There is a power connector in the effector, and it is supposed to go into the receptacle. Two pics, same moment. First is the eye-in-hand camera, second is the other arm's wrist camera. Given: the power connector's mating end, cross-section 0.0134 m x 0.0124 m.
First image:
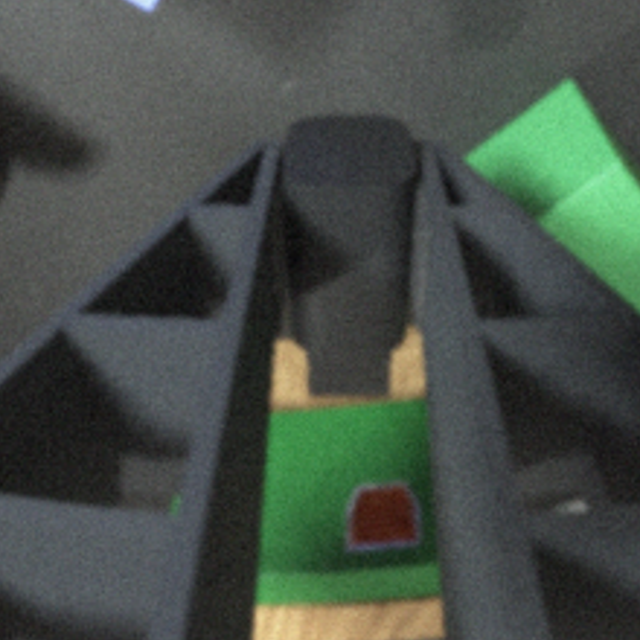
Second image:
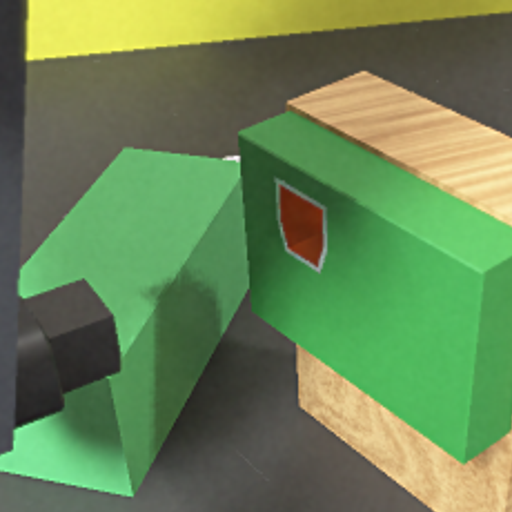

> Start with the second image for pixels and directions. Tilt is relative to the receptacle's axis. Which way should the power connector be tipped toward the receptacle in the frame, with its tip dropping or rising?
rising

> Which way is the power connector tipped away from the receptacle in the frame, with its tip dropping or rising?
dropping

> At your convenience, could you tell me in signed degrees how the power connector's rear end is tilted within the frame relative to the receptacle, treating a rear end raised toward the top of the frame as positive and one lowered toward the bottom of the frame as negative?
+6°

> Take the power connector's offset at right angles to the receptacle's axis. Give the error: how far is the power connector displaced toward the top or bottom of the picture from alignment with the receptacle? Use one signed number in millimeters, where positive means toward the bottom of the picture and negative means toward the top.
+0.8 mm

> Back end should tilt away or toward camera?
toward
